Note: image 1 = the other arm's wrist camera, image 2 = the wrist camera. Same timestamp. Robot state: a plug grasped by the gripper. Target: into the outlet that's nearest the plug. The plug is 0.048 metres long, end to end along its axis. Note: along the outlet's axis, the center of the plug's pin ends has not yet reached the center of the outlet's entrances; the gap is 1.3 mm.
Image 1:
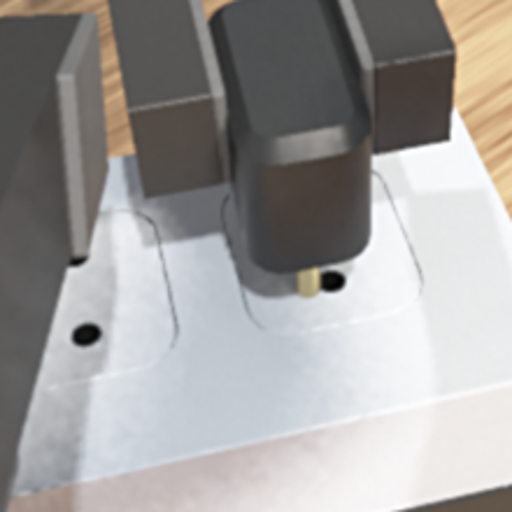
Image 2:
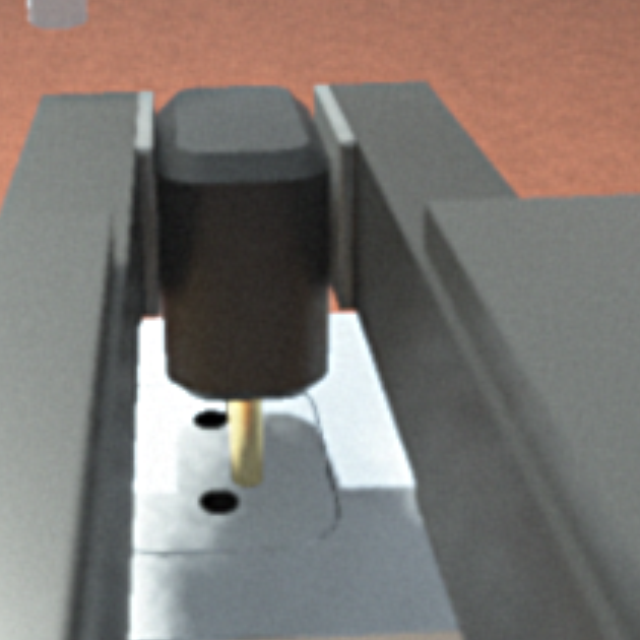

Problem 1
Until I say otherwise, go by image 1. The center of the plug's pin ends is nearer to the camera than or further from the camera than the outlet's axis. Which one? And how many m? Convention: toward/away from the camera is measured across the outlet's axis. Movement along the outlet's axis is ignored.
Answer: Nearer, 0.0017 m

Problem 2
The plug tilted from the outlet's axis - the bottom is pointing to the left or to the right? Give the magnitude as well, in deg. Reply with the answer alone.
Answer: Left, 1 degree

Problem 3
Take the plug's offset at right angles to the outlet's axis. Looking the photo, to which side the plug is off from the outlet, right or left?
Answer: Left

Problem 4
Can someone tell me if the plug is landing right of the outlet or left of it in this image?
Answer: It's landing left of it.

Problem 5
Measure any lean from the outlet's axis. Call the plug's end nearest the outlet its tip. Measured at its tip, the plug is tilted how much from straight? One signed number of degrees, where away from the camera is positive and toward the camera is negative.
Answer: +6°

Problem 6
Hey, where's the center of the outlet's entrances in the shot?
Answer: x=318, y=243

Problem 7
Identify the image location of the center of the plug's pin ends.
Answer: x=297, y=247

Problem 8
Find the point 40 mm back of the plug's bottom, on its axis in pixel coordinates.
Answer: x=287, y=93

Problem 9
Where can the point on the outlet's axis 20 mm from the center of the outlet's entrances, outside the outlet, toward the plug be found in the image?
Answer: x=311, y=163

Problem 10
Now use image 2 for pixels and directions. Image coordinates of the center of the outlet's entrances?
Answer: x=214, y=458

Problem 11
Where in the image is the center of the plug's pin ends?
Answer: x=243, y=445

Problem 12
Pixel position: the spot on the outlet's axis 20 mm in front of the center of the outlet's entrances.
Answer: x=213, y=335

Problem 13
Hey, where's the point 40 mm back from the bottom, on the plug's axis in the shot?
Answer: x=238, y=172

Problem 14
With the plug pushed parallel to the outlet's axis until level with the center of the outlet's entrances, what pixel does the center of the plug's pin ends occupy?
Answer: x=243, y=452

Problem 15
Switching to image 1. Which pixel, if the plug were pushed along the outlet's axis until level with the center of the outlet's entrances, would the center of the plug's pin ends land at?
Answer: x=297, y=252

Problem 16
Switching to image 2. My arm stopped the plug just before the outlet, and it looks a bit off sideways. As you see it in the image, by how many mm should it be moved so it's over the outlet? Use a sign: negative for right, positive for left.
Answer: +4.0 mm

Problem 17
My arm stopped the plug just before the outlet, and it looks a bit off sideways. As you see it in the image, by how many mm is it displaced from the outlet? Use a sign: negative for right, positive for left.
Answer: -4.0 mm
